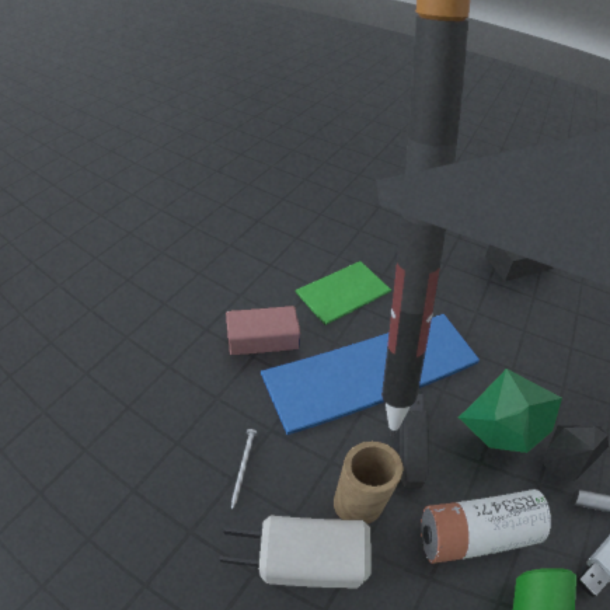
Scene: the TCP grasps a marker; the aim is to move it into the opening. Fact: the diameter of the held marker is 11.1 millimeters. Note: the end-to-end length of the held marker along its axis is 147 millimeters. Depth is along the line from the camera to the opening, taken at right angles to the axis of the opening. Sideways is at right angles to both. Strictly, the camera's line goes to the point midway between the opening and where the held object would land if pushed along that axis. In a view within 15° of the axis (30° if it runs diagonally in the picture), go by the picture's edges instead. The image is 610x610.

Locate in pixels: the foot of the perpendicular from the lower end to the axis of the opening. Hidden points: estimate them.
(383, 440)

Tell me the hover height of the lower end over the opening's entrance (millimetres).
23.0

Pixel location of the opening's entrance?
(373, 466)

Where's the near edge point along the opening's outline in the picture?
(365, 484)

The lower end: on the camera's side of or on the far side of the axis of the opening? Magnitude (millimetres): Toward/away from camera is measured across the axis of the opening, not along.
2.8 mm to the far side

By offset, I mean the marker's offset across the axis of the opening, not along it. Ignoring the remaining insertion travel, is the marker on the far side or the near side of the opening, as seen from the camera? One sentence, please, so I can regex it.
It is on the far side.

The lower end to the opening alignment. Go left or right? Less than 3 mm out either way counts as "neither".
neither

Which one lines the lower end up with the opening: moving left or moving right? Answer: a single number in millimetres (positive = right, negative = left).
-2.2

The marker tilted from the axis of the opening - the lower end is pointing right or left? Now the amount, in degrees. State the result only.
7 degrees right

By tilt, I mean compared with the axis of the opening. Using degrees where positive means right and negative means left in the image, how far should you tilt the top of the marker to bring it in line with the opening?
7°

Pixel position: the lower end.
(392, 436)

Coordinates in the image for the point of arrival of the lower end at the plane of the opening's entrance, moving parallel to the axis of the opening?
(381, 462)

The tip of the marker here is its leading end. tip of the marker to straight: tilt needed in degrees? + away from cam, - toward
+7°

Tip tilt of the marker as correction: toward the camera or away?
As correction, the tip should be tilted 7° away from the camera.
